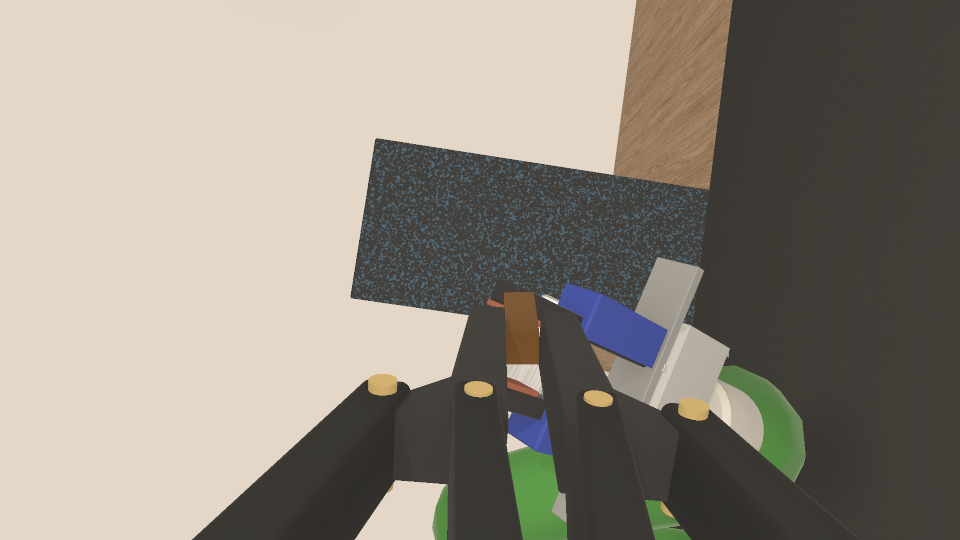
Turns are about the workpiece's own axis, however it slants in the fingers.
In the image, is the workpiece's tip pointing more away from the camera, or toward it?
away

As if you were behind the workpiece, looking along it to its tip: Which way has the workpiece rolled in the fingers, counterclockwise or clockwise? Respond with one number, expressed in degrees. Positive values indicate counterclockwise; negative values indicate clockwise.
+6

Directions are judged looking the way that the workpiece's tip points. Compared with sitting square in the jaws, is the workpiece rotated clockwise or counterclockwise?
counterclockwise
